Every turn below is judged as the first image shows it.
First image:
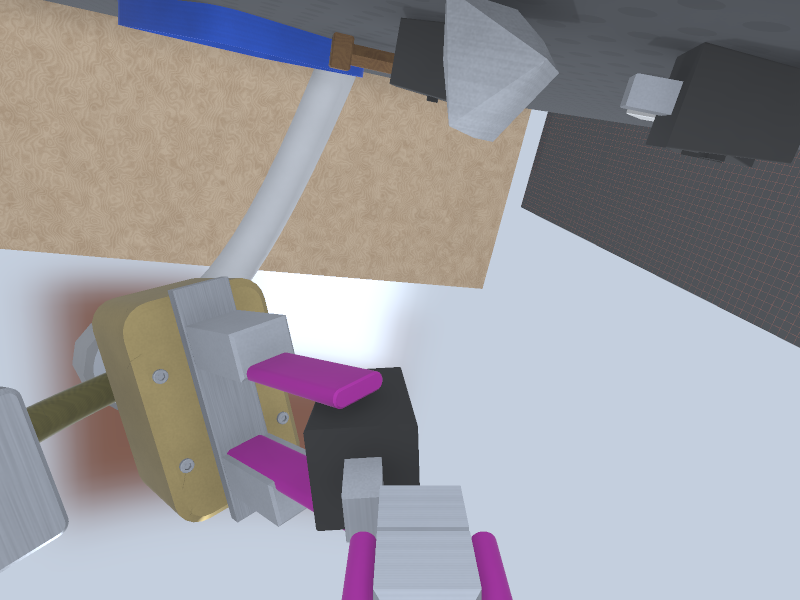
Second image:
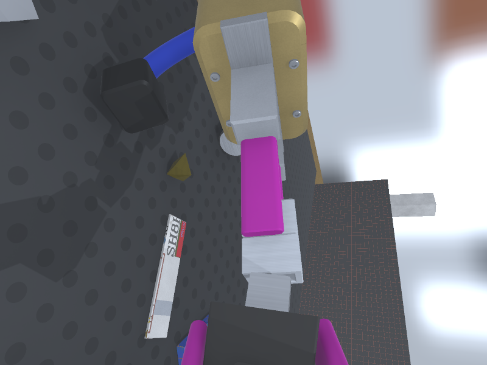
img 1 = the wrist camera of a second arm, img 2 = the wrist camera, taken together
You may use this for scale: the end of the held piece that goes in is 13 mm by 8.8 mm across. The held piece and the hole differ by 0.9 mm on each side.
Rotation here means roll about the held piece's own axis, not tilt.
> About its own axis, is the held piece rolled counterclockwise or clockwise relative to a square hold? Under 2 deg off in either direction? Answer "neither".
clockwise
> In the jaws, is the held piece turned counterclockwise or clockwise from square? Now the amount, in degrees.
clockwise, 8 deg
